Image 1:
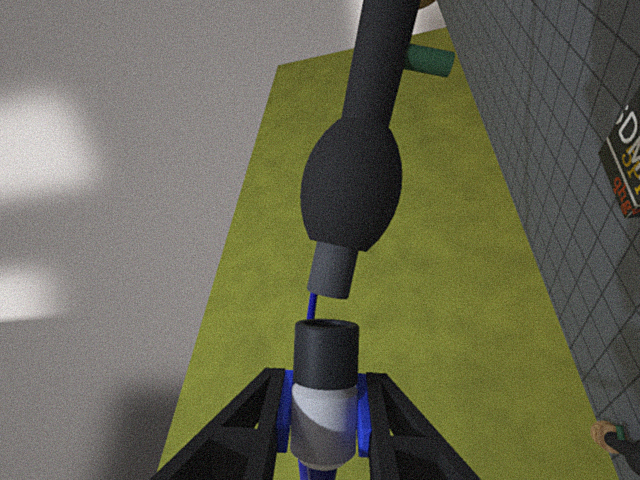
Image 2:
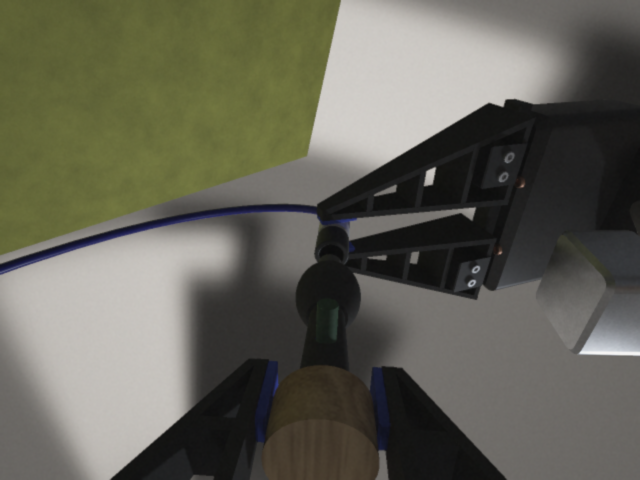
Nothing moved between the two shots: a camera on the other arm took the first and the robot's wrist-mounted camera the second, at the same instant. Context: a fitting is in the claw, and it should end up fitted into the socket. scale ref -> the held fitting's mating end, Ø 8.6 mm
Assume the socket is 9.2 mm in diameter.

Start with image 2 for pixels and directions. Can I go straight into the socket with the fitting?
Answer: No. Swing the fitting's rear end 11 degrees farther from the camera, pivoting on its tip. Then push it straight in.
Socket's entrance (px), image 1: (327, 323)
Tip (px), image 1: (327, 294)
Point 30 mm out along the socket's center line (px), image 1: (332, 173)
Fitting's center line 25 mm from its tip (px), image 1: (353, 172)
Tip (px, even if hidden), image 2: (329, 264)
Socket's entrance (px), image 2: (331, 255)
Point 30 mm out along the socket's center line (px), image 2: (325, 311)
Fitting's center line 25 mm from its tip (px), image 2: (327, 300)
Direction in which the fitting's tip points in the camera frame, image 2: [0.05, -0.37, 0.93]
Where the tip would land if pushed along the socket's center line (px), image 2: (330, 255)
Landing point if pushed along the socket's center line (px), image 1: (326, 323)
